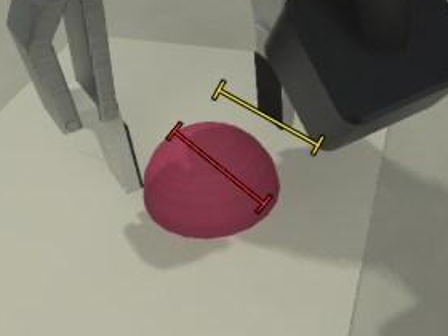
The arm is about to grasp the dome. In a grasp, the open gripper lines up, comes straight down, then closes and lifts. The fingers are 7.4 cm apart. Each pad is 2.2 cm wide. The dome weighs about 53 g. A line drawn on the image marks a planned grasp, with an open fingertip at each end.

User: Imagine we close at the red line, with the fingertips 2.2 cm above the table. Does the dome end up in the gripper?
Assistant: No
